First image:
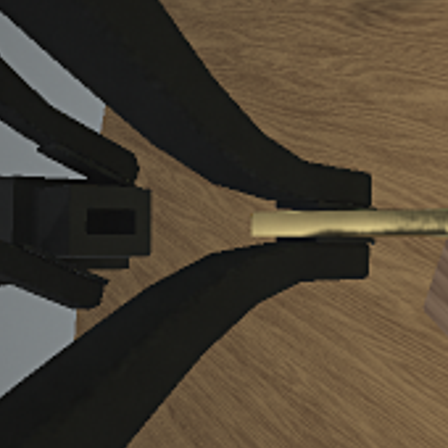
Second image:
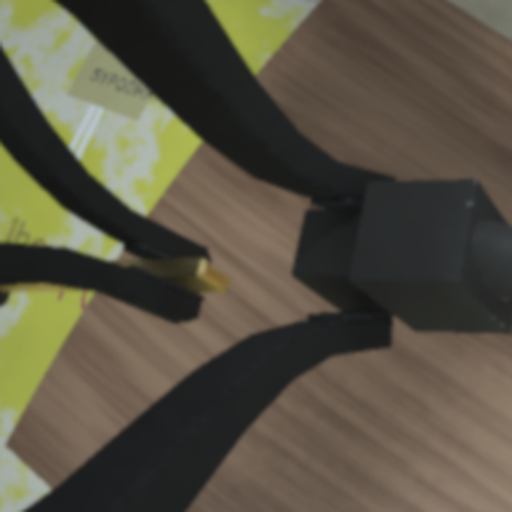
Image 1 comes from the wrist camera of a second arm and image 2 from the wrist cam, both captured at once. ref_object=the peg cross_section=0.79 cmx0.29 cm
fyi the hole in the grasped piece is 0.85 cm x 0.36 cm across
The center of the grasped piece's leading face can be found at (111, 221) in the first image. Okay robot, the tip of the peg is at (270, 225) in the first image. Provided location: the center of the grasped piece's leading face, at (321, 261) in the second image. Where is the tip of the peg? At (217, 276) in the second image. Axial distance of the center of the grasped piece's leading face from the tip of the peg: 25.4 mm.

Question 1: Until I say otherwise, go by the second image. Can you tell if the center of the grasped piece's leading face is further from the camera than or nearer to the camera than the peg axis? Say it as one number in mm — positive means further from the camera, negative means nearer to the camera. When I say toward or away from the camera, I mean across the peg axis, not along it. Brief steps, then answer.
The second image: leading end at (321, 261), peg at (217, 276)
The first image: leading end at (111, 221), peg at (270, 225)
Let g be the gap along the axis, d the offset away from the second image's camera, and s the offset downward in the second image
s ≈ -2.0 mm
In the second image it looks 14.7 mm out along the axis: 0.76 g + 0.65 d + 0.01 s = 14.7
In the first image it looks 22.9 mm out along the axis: 0.7 g - 0.66 d - 0.28 s = 22.9
Solving: g = 25.3 mm, d = -7.0 mm
So: -7.0

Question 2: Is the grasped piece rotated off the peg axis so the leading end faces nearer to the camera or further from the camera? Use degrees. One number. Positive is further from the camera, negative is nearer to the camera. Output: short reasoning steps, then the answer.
Leading end at (321, 261)
20 mm back along its center line: (453, 261)
If it were straight, that would be at (450, 261)
The difference has a component of 3.4 px further from the camera
At about 3.24 px/mm, that's 3.4 / 3.24 = 1.0 mm
Its back end leans asin(1.0 / 20) = 3° that way, so its leading end points nearer to the camera
So: -3

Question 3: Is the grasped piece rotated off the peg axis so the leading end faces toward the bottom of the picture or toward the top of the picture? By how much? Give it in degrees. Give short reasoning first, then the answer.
Leading end at (321, 261)
20 mm back along its center line: (453, 261)
If it were straight, that would be at (450, 261)
The difference has a component of 0.3 px toward the top of the picture
At about 7.84 px/mm, that's 0.3 / 7.84 = 0.0 mm
Its back end leans asin(0.0 / 20) = 0° that way
So: 0°

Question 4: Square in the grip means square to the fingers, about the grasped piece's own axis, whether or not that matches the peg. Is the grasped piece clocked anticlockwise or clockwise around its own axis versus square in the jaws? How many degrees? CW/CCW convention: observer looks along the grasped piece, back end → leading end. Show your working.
Across its leading end, its midline runs from (315, 294) to (328, 228)
Square in the fingers, that would run from (321, 296) to (322, 226)
So it's rolled about 20° clockwise
So: 20° clockwise

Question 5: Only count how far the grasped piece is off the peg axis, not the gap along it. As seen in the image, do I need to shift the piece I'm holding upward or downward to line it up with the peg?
downward

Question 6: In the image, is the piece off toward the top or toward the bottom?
Top
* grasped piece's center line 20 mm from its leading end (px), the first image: (45, 226)
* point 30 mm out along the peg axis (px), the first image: (133, 227)
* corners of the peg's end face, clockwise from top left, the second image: (205, 259), (232, 276), (228, 291), (201, 275)
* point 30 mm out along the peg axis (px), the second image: (375, 276)
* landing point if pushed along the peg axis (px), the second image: (188, 262)
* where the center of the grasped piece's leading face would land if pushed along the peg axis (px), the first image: (228, 218)

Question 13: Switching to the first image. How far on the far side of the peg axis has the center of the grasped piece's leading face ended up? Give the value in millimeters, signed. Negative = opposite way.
-7.3

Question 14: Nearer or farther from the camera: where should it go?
farther
